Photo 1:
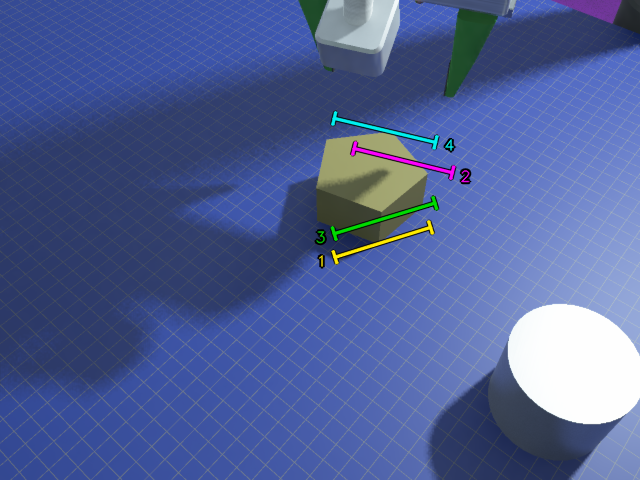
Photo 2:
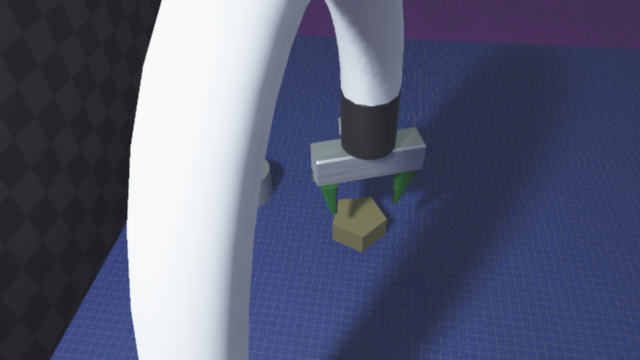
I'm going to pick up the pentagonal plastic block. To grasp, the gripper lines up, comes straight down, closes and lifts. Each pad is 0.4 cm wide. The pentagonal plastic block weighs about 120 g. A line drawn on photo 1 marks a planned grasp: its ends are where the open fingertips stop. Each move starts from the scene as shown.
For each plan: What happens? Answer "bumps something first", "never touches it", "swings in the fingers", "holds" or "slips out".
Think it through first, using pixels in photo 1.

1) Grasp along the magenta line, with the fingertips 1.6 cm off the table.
Open fingertips: (354, 148) and (452, 172)
Way in: clear.
The fingers overlap it by 1.8 cm from their tips.
They meet a corner or a slope.
That's too steep for friction to hold.
Answer: slips out

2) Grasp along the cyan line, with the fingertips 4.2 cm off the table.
Open fingertips: (334, 118) and (435, 142)
Way in: clear.
Between the pads: nothing. They close 0.8 cm short of it.
Answer: never touches it
